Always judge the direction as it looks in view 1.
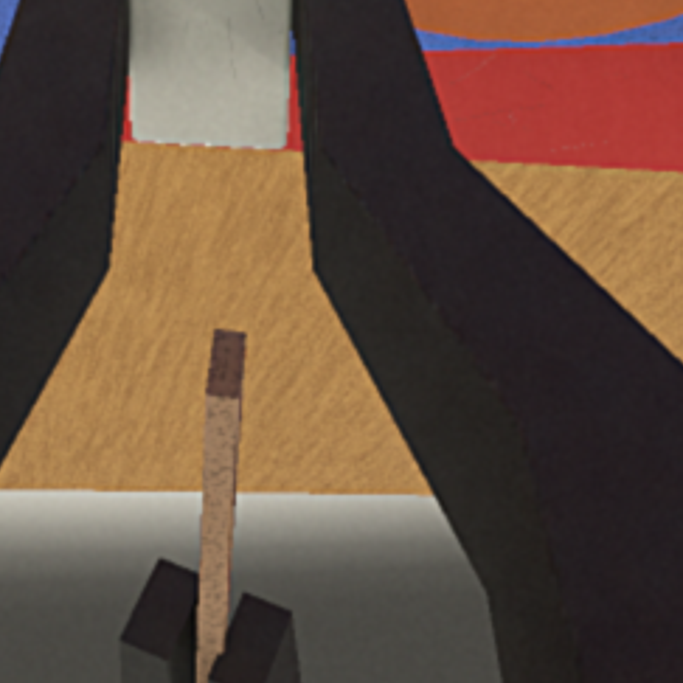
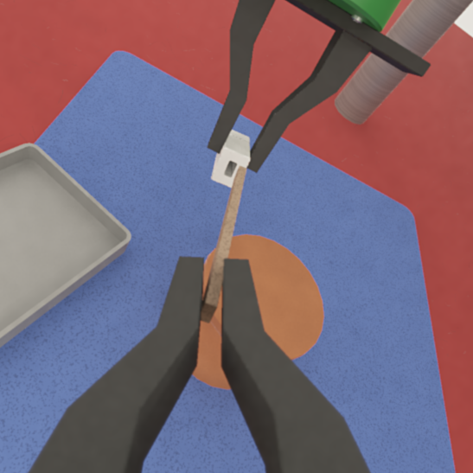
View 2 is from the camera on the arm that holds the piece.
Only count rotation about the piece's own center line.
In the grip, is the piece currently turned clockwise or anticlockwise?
anticlockwise
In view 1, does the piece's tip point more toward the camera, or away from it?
toward
